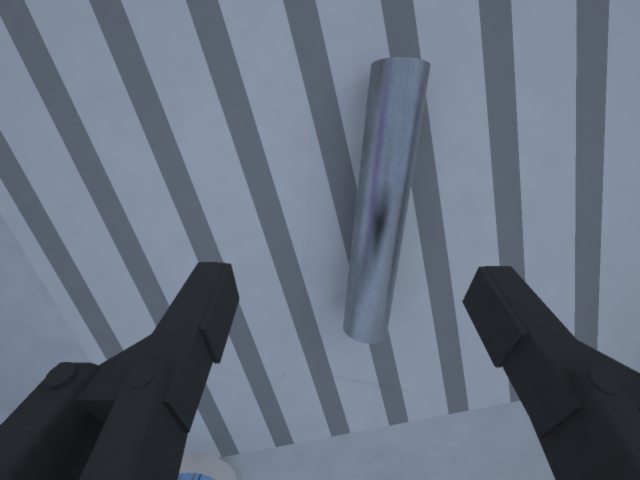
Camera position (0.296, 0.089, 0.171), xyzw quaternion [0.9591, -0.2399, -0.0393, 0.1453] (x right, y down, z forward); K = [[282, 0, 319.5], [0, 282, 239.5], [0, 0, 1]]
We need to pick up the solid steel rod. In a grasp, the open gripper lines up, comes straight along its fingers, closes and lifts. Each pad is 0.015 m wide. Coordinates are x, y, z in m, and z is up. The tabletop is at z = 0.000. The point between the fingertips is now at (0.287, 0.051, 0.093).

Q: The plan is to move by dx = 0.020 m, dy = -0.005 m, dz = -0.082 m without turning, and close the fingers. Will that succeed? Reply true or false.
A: true

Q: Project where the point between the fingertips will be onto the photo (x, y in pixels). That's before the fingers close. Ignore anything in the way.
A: (372, 212)

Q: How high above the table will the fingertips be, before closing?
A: 0.010 m
